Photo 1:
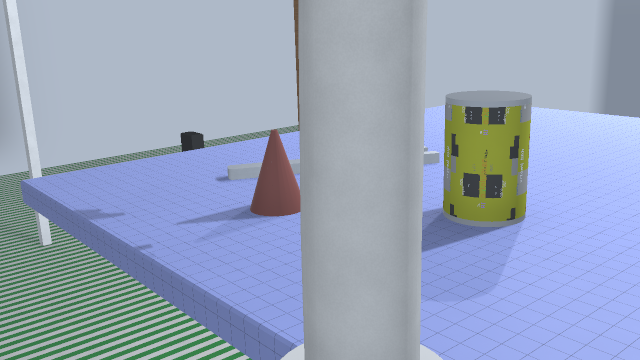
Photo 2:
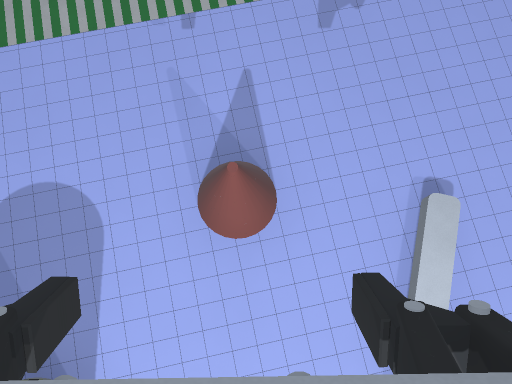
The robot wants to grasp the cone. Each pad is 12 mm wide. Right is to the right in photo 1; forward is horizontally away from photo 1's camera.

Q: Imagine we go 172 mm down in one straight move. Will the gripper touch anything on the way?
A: Yes
